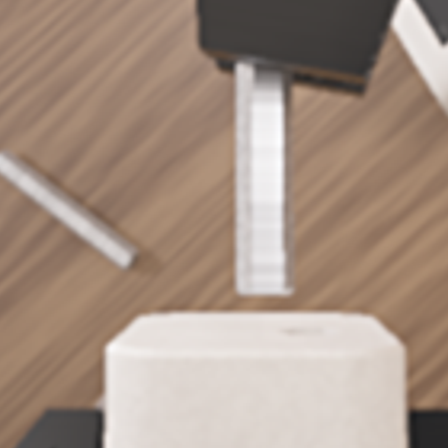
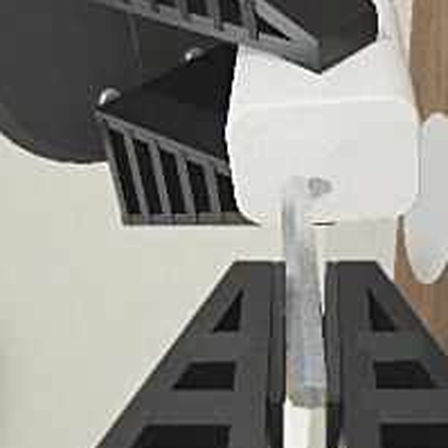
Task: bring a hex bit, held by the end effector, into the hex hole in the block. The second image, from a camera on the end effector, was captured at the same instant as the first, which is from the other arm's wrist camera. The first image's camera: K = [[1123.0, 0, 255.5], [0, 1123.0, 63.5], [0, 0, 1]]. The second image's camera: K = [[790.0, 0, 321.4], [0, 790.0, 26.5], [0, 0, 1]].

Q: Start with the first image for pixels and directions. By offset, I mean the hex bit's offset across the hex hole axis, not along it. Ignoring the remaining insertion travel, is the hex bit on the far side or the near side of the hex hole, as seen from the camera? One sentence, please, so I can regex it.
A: It is on the near side.

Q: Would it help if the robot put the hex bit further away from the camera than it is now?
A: Yes

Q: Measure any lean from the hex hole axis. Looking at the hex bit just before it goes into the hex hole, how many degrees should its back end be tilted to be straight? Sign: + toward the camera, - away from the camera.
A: +3°

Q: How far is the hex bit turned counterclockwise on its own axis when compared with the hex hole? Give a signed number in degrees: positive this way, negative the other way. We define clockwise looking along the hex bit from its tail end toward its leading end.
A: 5
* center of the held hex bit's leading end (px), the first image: [265, 293]
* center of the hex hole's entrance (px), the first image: [309, 331]
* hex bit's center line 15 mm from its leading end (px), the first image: [264, 118]
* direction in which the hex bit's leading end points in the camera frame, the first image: [0.00, 0.98, -0.18]
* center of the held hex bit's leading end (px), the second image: [295, 186]
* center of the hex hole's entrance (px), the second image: [316, 190]
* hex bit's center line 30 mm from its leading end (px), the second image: [306, 351]
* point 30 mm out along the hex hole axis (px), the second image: [318, 349]
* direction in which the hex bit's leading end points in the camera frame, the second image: [-0.07, -0.47, 0.88]
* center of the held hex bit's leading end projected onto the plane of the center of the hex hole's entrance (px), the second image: [295, 171]
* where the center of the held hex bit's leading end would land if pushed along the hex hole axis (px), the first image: [265, 335]
